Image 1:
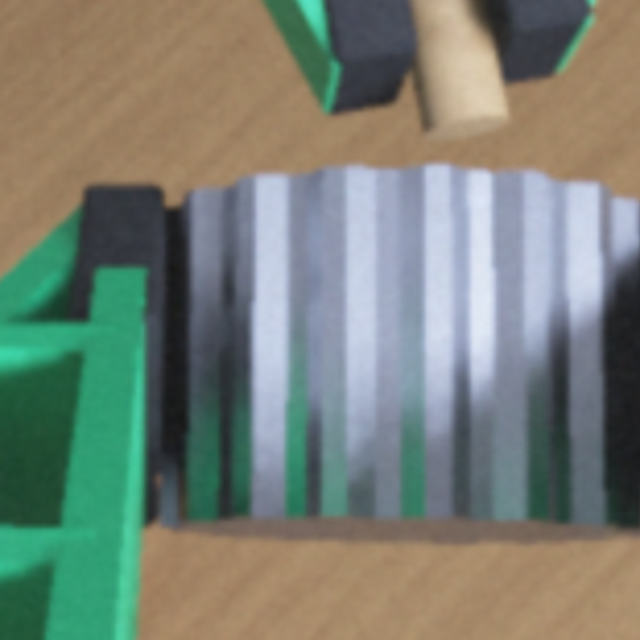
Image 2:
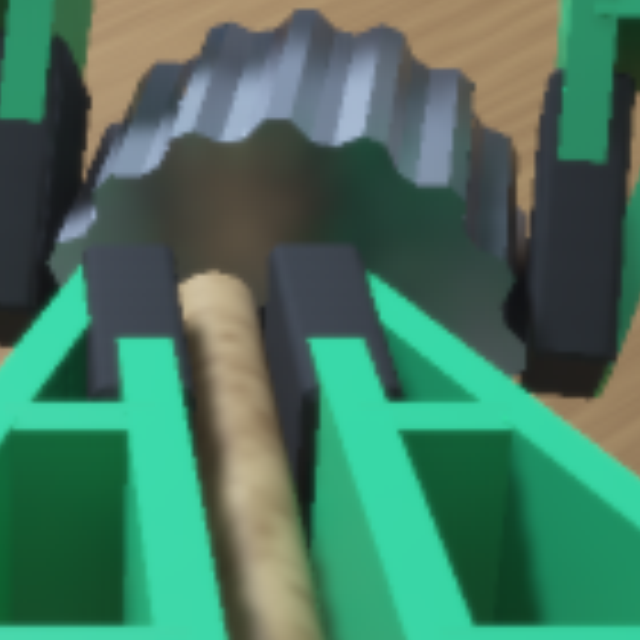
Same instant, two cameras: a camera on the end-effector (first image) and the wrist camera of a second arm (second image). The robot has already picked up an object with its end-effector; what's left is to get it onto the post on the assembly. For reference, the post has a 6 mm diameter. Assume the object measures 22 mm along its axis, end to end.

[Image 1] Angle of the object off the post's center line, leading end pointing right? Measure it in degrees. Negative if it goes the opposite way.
+11.1
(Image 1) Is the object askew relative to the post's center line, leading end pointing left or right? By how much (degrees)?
right, 11.1°
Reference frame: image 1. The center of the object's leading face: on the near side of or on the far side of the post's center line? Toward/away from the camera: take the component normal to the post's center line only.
far side
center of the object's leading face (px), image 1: (401, 215)
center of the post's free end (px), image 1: (466, 128)
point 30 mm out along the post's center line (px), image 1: (557, 561)
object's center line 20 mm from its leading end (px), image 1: (401, 500)
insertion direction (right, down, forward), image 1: [-0.17, -0.96, 0.20]
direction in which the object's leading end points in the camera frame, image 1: [0.02, -0.98, 0.19]
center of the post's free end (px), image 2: (212, 313)
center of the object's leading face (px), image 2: (277, 346)
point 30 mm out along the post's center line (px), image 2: (182, 139)
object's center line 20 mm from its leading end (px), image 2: (302, 229)
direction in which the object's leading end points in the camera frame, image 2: [-0.19, 0.42, -0.89]
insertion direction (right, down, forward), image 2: [0.00, 0.43, -0.90]
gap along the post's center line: 4.4 mm
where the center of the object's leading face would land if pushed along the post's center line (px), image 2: (283, 376)
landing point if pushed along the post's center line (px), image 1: (389, 155)
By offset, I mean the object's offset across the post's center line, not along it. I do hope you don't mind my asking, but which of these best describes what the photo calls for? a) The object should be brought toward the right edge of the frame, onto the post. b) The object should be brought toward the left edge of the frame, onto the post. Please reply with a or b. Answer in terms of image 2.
b
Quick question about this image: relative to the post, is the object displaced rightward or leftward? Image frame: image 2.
It's displaced rightward.
